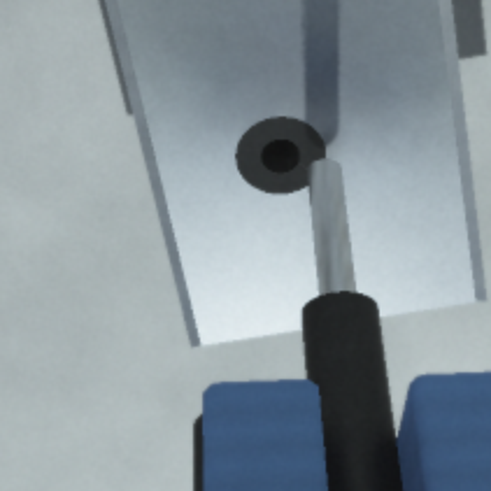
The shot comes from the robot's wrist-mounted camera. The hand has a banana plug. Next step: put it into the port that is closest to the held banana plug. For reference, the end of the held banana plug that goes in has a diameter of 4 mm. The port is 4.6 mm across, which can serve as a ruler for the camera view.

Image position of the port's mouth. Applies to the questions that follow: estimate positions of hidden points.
(280, 156)
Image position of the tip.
(323, 165)
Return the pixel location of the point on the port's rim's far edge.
(283, 172)
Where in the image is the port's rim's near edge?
(278, 139)
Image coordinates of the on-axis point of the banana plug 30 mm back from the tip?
(352, 428)
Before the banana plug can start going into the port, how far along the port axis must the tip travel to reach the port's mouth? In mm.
2 mm
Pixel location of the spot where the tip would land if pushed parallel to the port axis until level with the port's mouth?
(322, 156)
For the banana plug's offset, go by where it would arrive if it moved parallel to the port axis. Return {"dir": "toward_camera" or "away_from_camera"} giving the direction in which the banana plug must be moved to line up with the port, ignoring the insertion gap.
{"dir": "toward_camera"}
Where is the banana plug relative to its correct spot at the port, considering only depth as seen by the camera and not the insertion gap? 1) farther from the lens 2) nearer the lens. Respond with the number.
1
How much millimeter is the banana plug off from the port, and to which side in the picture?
5 mm to the right
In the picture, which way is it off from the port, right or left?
right
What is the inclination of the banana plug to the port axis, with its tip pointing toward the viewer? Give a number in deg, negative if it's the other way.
21
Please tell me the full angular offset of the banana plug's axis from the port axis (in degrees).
21 deg
